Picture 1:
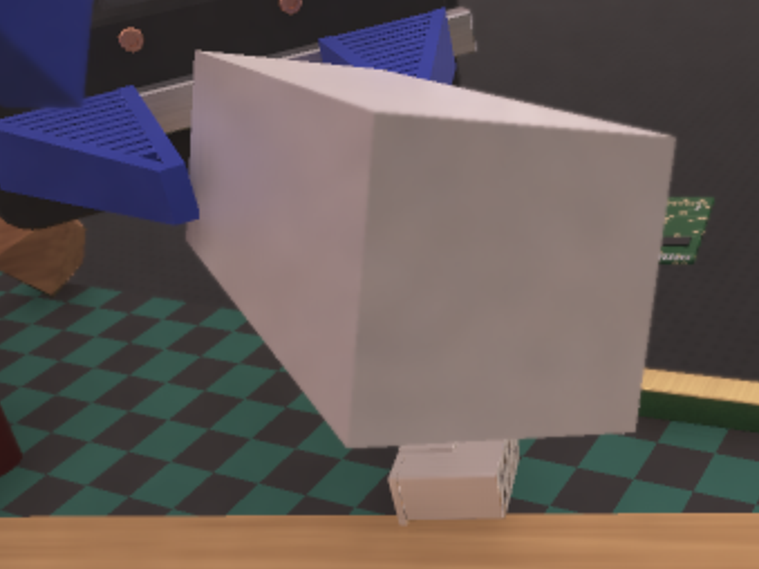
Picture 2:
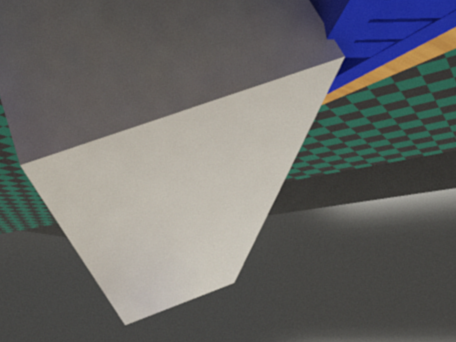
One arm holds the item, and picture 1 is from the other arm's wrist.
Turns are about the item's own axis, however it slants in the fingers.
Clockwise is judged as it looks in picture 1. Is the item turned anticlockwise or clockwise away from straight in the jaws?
Clockwise
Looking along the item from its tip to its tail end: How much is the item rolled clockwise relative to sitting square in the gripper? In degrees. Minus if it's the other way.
20
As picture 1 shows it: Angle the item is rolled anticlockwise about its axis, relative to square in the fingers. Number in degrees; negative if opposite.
-20
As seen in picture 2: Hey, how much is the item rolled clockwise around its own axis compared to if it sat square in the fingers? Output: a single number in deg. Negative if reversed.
-20
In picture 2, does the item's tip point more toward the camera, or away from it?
Away
